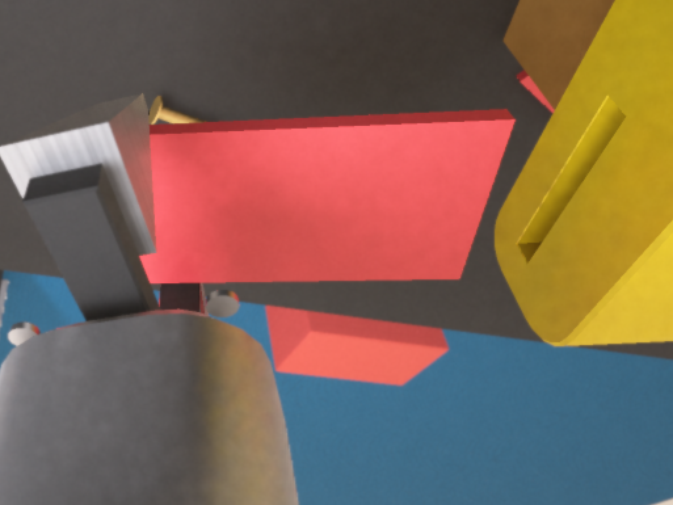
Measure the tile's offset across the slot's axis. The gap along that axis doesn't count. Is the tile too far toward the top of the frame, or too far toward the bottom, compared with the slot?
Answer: Too far toward the bottom

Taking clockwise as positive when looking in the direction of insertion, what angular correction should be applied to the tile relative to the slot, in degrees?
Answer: 9°

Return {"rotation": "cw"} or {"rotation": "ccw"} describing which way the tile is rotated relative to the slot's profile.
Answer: {"rotation": "ccw"}

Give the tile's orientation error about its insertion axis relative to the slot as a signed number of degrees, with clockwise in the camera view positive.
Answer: -9°

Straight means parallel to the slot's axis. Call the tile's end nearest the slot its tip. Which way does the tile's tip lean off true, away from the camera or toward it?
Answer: Toward

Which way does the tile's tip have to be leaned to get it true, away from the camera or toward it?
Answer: Away

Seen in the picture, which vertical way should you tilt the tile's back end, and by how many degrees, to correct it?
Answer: Down, 2°

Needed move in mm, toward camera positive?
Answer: -1 mm

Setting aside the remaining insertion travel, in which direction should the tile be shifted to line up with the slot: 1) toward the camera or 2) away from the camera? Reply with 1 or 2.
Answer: 2

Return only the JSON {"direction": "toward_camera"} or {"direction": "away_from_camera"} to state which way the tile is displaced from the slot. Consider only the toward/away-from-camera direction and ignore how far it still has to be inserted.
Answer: {"direction": "toward_camera"}
